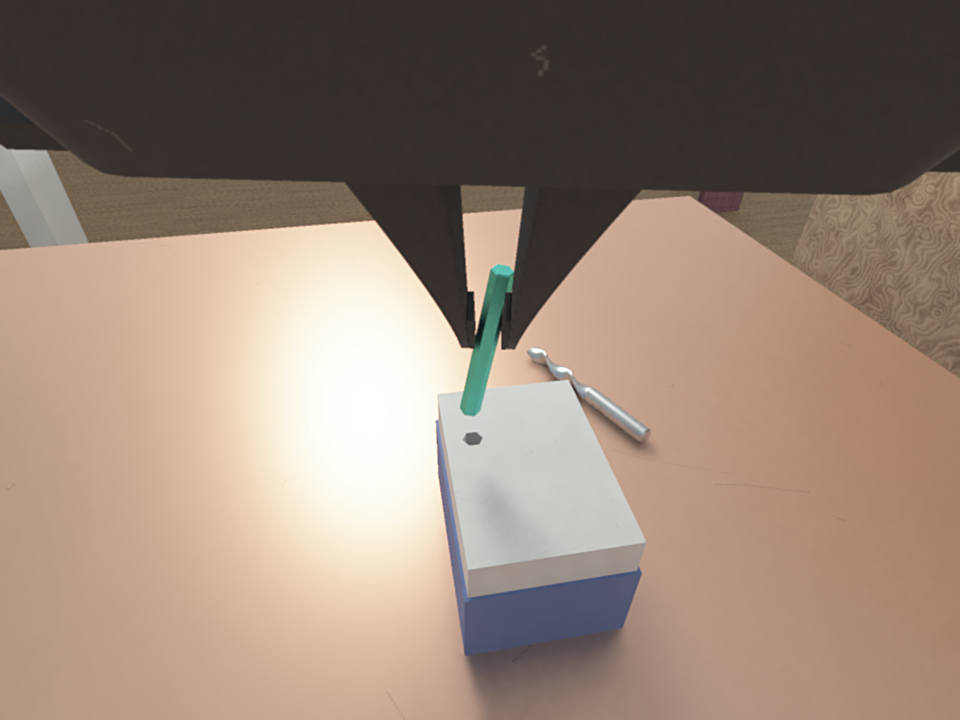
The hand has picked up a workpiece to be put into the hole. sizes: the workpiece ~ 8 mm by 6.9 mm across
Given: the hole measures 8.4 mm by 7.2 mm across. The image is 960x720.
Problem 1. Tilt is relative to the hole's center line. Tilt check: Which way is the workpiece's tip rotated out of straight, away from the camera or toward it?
The tip is rotated 3° away from the camera.
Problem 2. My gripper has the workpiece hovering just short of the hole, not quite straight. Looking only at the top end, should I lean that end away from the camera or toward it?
Away from the camera.
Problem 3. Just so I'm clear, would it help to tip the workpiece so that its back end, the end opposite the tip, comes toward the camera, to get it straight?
No
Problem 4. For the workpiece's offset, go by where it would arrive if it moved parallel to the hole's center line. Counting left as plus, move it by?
-1 mm
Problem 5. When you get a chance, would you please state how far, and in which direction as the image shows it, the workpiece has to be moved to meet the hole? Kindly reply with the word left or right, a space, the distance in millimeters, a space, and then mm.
right 1 mm
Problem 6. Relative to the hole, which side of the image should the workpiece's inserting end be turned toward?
Right
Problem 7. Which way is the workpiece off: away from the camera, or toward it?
toward
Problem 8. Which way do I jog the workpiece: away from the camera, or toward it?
away
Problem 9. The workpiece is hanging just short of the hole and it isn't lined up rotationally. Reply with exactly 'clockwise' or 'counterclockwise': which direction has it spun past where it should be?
clockwise
